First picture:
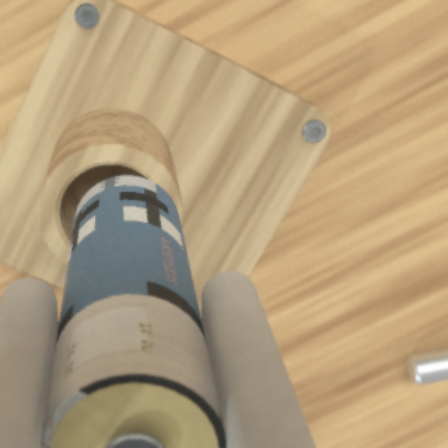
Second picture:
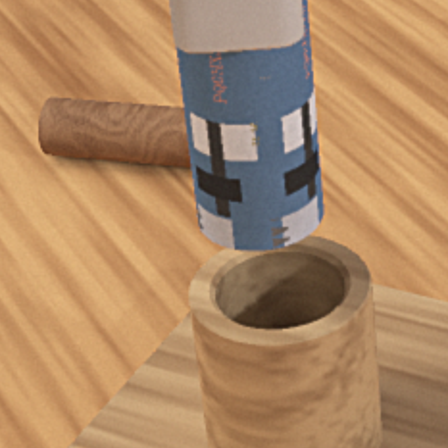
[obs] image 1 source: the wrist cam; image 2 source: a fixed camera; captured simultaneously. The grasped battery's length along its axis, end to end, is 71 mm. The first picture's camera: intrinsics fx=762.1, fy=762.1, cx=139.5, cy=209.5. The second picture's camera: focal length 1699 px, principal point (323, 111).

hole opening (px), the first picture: (110, 214)
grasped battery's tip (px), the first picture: (127, 225)
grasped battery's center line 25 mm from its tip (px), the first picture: (128, 280)
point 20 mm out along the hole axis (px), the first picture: (110, 252)
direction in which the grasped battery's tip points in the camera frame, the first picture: [-0.03, -0.35, 0.94]
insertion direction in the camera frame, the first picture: [-0.03, -0.35, 0.94]
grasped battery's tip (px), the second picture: (261, 216)
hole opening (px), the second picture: (279, 285)
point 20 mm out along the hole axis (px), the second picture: (270, 185)
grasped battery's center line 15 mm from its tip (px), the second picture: (253, 139)
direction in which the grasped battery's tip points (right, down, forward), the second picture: [0.07, 0.86, 0.51]
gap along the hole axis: 12.0 mm
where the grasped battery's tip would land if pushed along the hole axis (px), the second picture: (267, 274)
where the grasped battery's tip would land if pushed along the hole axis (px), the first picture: (126, 204)
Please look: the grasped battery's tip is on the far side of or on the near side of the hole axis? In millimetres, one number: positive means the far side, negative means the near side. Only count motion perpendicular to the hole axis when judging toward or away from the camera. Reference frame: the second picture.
+3.5
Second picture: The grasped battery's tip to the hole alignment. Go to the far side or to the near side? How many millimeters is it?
3.5 mm to the near side
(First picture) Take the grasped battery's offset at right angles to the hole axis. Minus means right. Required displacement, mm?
3.3 mm
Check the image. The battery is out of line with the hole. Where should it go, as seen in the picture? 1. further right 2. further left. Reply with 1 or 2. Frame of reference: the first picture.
2
